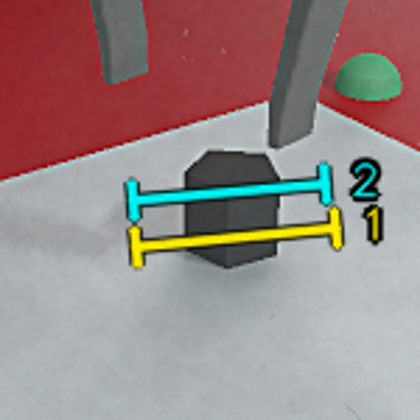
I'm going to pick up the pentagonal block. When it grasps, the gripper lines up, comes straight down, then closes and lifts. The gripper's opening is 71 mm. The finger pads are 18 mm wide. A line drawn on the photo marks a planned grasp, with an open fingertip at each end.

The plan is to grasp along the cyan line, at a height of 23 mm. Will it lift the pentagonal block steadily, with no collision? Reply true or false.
true
